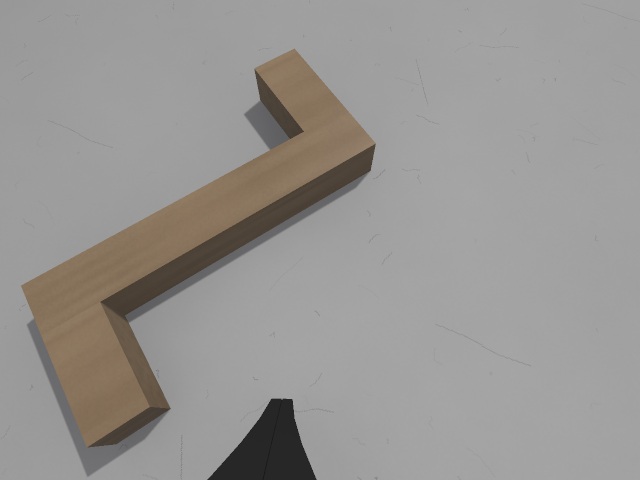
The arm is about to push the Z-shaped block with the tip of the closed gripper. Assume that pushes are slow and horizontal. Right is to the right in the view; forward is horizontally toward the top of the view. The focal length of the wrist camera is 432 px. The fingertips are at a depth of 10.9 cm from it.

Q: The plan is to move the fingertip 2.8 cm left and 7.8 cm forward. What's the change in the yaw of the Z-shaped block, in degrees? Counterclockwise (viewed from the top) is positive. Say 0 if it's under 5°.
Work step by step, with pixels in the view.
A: The push goes from (282, 425) to (202, 162).
In the view, it goes mostly up.
The center of mass is at (216, 221).
The push's line passes through the center of mass.
Pushing up, through the center of mass, slides it with almost no turn.
Answer: 0

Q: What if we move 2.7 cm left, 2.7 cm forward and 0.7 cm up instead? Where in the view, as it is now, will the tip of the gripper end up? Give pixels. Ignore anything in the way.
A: (181, 312)
